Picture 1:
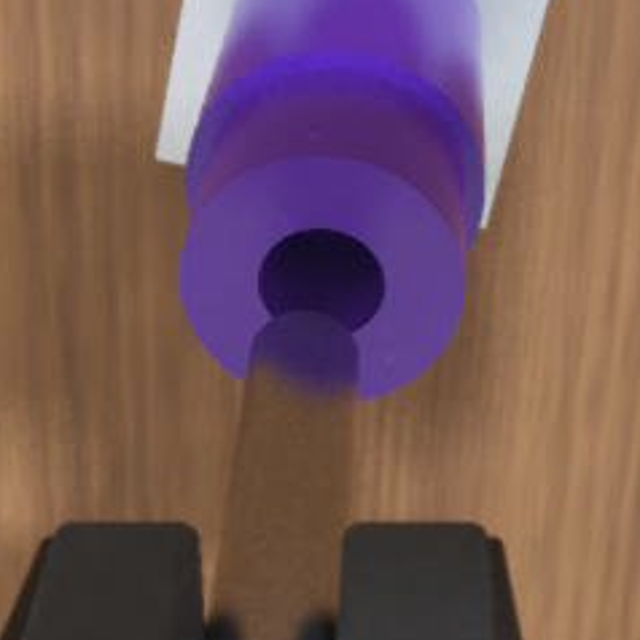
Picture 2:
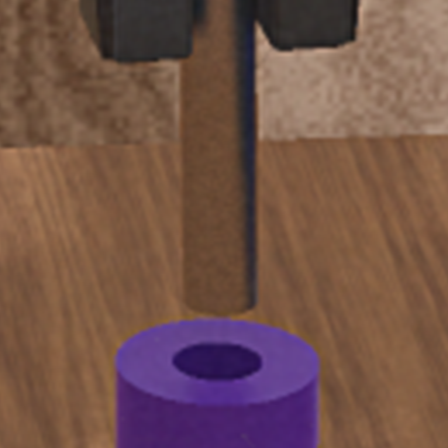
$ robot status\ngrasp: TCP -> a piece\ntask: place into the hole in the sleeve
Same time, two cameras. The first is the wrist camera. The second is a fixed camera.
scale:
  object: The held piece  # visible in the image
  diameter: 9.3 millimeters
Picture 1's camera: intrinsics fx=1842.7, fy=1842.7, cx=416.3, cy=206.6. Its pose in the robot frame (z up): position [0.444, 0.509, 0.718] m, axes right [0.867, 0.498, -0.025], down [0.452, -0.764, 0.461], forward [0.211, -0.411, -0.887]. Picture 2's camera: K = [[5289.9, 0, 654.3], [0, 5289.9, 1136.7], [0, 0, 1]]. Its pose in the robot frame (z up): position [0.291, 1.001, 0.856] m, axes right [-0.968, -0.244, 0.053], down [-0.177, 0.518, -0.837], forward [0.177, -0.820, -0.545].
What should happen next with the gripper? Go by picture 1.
Move the piece 3.5 mm nearer to the camera. Then guide it straight in.
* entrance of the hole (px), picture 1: [321, 284]
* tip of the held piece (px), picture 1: [304, 358]
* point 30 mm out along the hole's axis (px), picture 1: [292, 491]
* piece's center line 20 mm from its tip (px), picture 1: [289, 495]
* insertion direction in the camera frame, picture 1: [0.02, -0.46, 0.89]
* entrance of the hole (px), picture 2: [217, 361]
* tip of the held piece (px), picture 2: [220, 299]
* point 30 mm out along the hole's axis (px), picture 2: [219, 130]
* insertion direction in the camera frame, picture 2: [-0.05, 0.84, 0.55]
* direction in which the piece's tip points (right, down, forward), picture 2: [-0.04, 0.82, 0.57]
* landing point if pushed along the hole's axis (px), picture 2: [220, 349]
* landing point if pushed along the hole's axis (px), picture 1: [310, 318]
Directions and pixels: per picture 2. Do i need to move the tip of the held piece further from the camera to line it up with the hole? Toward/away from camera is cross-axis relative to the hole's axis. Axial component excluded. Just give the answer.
no
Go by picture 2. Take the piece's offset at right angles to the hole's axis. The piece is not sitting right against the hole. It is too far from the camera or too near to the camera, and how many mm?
Too far from the camera, by 3.5 mm.
